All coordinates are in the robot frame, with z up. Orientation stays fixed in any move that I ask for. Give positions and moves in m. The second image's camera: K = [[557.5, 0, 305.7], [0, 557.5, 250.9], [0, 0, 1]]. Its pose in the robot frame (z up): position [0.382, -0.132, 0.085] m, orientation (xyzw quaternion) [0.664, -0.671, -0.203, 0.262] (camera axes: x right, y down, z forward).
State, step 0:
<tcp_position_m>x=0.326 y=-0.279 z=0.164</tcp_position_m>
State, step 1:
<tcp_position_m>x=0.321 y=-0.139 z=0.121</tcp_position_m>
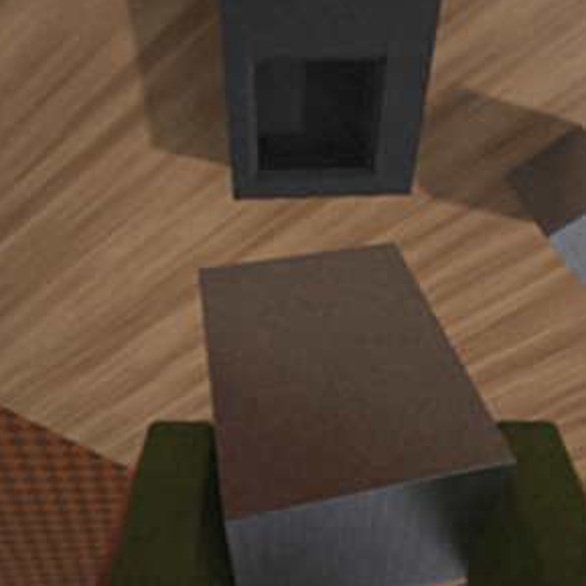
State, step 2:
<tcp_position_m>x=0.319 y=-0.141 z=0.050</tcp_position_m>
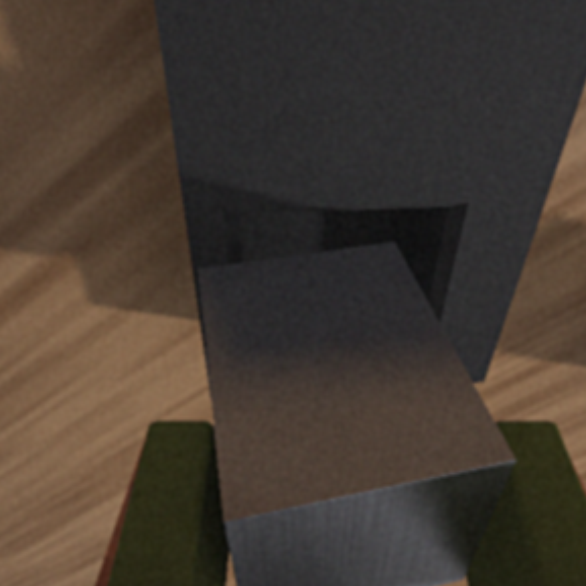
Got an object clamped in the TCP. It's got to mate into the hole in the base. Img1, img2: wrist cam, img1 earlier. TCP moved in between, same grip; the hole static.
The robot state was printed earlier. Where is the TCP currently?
x=0.319 y=-0.141 z=0.050
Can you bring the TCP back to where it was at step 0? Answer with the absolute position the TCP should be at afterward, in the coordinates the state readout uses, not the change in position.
x=0.326 y=-0.279 z=0.164
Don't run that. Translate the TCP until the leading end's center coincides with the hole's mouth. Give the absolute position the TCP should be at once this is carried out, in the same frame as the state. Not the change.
x=0.319 y=-0.148 z=0.044
